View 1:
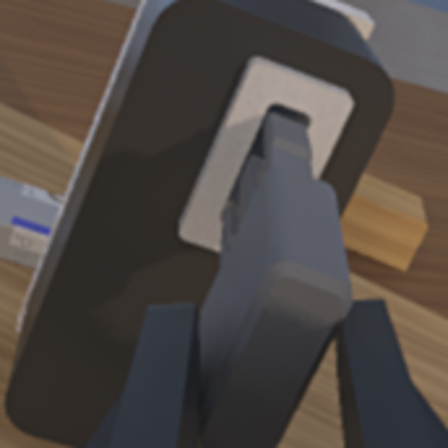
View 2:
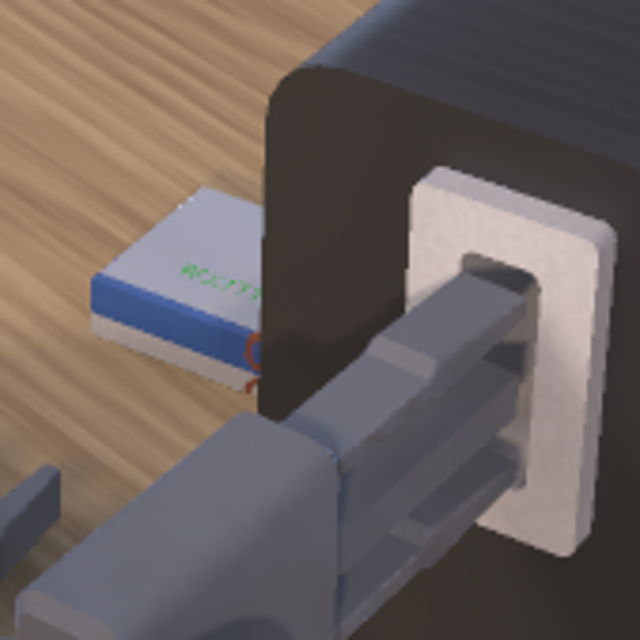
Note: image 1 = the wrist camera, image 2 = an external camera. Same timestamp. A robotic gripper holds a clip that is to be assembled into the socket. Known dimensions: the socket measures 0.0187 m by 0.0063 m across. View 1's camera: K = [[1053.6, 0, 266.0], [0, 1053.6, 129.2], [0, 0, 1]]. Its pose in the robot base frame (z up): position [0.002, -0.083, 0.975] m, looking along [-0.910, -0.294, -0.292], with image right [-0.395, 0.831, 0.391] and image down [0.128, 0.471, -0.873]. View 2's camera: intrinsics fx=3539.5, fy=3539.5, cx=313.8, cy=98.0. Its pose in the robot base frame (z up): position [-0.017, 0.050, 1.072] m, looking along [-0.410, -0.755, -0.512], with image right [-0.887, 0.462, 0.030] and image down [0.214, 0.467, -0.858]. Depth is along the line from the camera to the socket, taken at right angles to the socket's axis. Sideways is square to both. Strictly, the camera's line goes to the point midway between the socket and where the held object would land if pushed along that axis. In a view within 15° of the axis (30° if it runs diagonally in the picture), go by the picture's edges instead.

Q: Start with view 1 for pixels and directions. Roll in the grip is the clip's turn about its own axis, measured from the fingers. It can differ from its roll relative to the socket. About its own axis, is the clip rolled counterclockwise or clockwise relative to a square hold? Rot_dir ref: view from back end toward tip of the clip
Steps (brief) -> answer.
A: Across its tip, its midline runs from [245, 164] to [283, 178]
Square in the fingers, that would run from [243, 172] to [285, 171]
So it's rolled about 24° clockwise
Answer: Clockwise
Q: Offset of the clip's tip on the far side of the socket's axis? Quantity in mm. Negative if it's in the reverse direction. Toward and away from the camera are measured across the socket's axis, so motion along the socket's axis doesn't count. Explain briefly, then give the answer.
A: View 1: tip at [264, 171], socket at [264, 169]
View 2: tip at [488, 377], socket at [493, 373]
Let g be the gap along the axis, d the offset away from view 1's camera, and s the offset to the right in view 1
s ≈ -0.1 mm
In view 1 it looks 0.3 mm out along the axis: 0.4 g + 0.92 d = 0.3
In view 2 it looks 0.5 mm out along the axis: 0.68 g + 0.28 d - 0.68 s = 0.5
Solving: g = 0.6 mm, d = 0.1 mm
Answer: +0.1
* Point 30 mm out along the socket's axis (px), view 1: [290, 278]
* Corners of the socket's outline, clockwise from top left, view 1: [270, 99], [314, 116], [259, 235], [216, 221]
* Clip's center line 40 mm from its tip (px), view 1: [268, 332]
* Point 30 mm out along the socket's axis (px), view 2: [266, 599]
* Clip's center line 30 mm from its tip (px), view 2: [232, 604]
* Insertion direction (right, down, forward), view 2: [0.52, -0.42, 0.74]
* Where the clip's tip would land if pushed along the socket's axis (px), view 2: [492, 373]
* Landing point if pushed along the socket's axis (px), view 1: [264, 170]
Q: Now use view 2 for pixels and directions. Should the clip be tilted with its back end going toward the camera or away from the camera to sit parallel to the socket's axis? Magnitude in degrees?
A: Toward, 4 deg
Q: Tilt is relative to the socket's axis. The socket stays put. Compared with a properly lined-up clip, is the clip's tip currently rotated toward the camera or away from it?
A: The tip is rotated 4° toward the camera.
